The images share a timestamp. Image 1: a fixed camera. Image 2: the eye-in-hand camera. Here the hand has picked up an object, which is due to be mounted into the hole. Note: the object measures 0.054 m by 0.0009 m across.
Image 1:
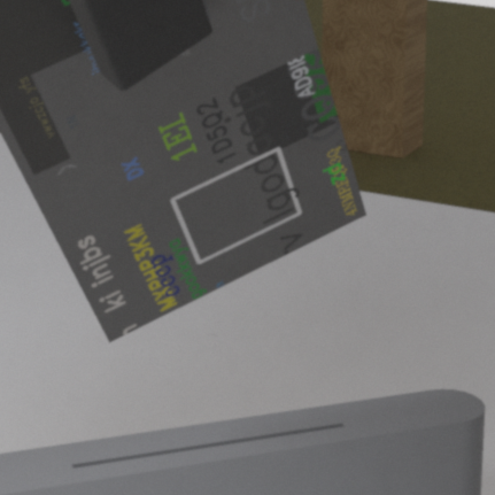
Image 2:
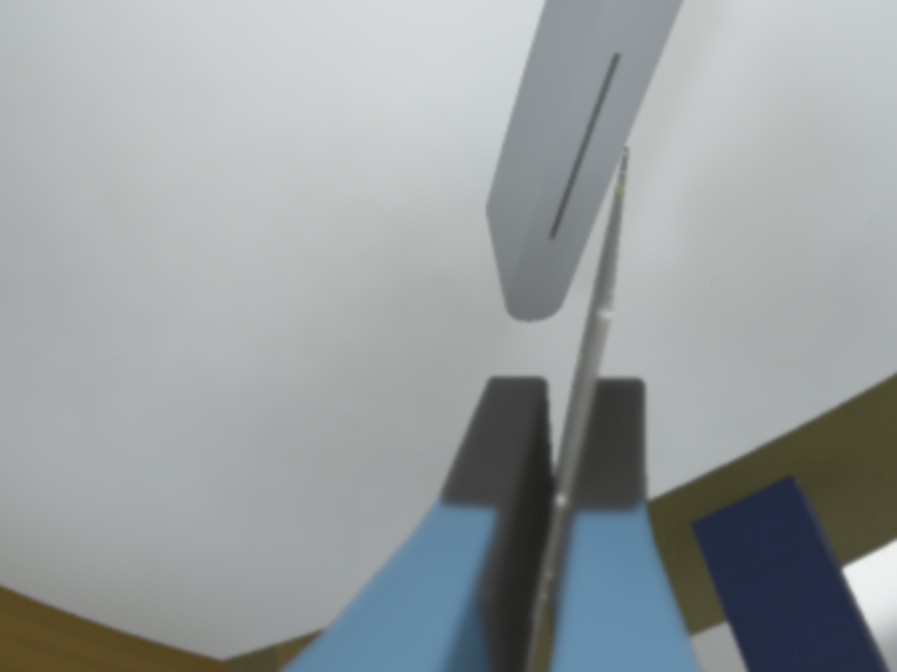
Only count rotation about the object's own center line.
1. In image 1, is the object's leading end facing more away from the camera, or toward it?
Away
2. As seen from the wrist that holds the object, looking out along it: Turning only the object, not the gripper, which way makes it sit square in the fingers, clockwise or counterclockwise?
Counterclockwise
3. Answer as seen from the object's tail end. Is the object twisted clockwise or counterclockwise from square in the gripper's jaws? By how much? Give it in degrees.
13° clockwise
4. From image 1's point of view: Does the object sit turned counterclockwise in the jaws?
No
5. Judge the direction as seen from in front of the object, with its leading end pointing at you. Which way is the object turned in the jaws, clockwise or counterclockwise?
Counterclockwise
